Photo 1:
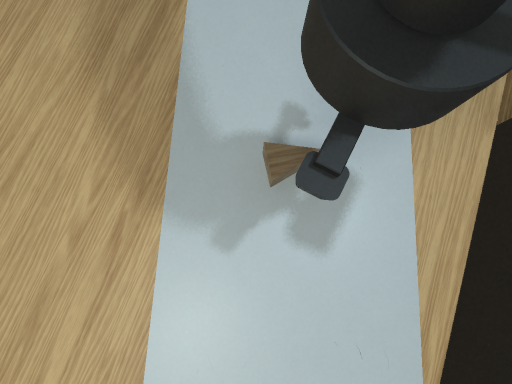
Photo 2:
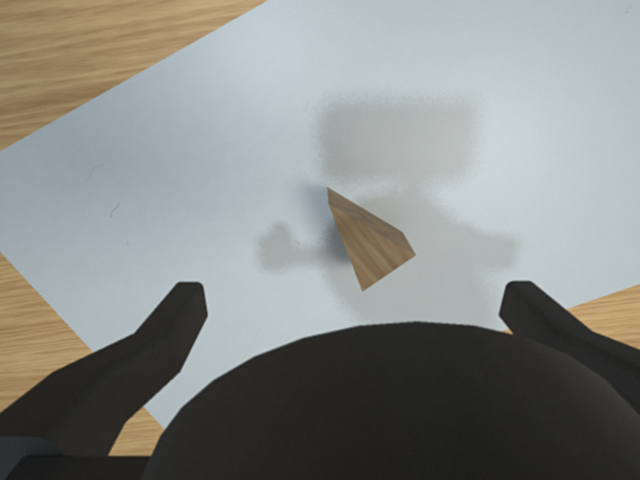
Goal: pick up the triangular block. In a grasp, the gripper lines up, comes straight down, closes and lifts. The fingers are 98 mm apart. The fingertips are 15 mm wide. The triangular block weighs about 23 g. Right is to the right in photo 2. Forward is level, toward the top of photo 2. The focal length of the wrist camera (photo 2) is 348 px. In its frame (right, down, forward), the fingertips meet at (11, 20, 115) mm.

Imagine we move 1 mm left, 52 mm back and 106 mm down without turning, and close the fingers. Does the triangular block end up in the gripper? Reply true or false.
false

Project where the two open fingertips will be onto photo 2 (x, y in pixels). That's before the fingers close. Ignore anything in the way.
(261, 276) and (408, 276)

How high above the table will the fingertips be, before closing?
12 mm
